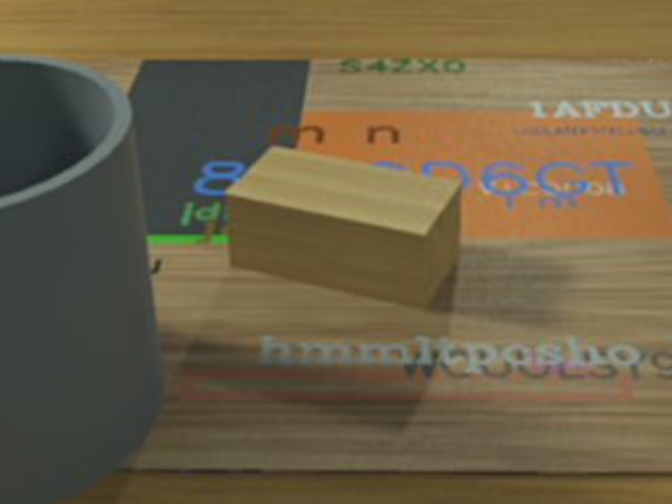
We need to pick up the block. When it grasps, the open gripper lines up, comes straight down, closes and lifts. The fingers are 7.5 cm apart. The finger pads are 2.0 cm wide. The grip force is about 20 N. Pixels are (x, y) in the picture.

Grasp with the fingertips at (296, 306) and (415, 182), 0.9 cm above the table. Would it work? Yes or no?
Yes
